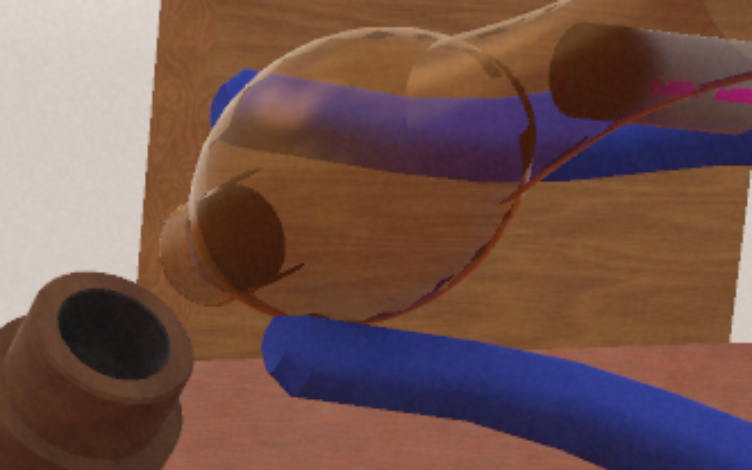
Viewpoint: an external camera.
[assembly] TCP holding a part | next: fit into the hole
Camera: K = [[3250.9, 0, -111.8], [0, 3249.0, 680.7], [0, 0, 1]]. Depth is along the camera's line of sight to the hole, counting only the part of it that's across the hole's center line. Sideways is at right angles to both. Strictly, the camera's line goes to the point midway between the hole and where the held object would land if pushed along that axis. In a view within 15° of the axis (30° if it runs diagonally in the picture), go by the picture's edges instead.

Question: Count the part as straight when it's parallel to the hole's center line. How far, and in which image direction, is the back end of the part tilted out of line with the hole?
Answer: 20° to the right

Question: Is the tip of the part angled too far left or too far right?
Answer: Too far left

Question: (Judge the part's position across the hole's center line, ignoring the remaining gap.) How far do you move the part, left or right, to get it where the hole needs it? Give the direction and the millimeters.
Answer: 3.6 mm left

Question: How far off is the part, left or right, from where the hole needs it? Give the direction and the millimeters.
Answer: 3.6 mm right

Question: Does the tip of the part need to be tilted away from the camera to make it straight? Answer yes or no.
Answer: no

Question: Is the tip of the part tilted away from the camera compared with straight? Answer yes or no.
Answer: yes

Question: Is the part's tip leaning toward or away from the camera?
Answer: It's leaning away from the camera.
